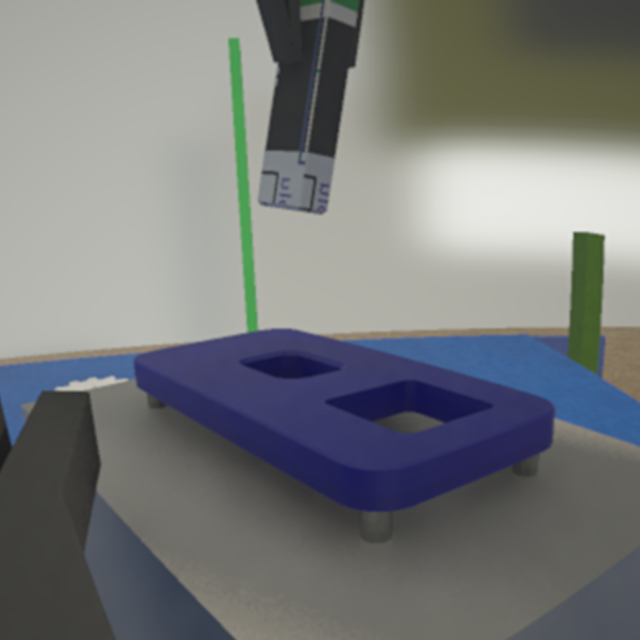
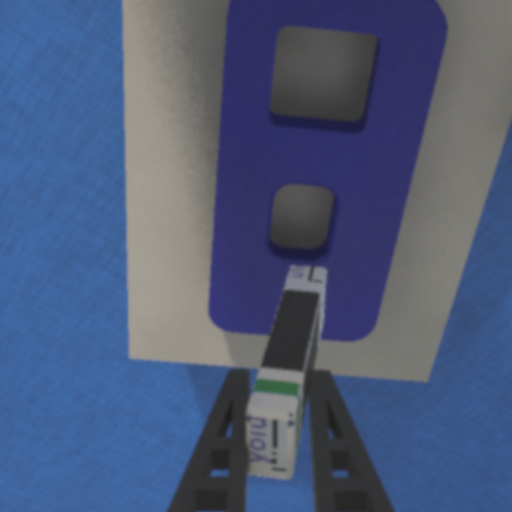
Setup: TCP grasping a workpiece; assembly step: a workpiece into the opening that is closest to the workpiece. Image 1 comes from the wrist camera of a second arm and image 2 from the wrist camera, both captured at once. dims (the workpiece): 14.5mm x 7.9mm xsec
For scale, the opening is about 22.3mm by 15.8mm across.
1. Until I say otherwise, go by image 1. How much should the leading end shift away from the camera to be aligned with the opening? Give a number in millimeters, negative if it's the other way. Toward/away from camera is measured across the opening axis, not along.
2.4
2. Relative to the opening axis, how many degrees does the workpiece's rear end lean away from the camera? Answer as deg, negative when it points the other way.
1
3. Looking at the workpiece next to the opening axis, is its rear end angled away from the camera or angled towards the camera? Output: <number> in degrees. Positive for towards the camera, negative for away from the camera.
-1
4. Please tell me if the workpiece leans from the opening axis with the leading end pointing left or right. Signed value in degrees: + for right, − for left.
-11
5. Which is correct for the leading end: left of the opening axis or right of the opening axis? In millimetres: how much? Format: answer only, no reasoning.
Right, 1.7 mm
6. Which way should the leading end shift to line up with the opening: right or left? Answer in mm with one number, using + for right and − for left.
-1.7
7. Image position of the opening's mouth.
[290, 363]
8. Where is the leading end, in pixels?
[290, 210]
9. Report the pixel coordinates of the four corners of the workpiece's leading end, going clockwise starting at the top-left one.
[261, 205], [283, 208], [321, 214], [299, 211]
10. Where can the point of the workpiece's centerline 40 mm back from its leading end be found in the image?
[318, 27]
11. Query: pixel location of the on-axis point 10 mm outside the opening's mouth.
[288, 319]
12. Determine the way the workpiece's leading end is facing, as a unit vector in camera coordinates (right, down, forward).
[-0.14, 0.92, 0.36]
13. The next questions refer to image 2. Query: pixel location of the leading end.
[307, 293]
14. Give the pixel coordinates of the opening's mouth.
[301, 225]
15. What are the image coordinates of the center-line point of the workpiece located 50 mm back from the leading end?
[271, 437]
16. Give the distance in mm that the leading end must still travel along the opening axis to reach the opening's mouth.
33.7 mm
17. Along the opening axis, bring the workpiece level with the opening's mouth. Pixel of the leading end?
[302, 215]
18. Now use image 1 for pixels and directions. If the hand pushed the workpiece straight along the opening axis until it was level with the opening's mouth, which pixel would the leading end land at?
[298, 365]
